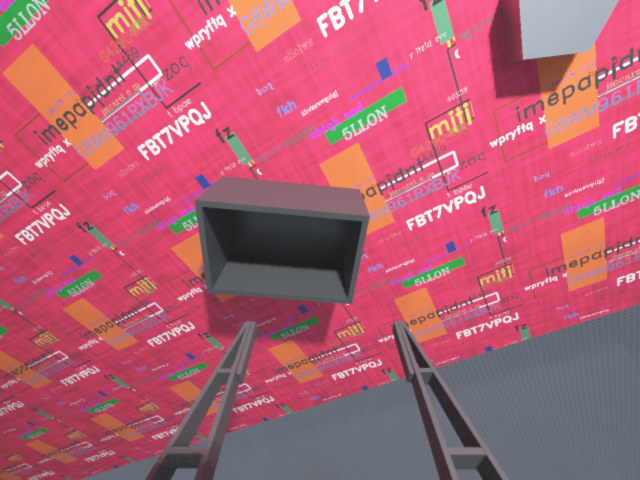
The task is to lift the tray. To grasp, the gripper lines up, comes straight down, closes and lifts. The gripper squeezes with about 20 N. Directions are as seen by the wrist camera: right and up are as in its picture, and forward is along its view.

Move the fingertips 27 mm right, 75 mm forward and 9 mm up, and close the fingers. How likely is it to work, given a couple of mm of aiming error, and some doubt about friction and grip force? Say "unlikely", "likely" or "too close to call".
unlikely

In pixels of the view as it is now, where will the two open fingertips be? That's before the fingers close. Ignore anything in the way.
[311, 285] and [400, 285]

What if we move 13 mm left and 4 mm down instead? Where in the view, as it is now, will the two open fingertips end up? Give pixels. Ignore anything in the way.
[232, 333] and [367, 333]

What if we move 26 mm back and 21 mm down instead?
[242, 393] and [408, 393]

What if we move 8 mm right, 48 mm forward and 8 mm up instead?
[283, 292] and [385, 292]

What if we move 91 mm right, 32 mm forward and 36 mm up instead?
[408, 254] and [520, 253]

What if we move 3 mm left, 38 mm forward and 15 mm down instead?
[264, 330] and [372, 330]

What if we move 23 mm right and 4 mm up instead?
[299, 319] and [435, 318]

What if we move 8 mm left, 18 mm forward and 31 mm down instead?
[249, 368] and [370, 368]

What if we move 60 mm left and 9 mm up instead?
[143, 310] and [279, 309]
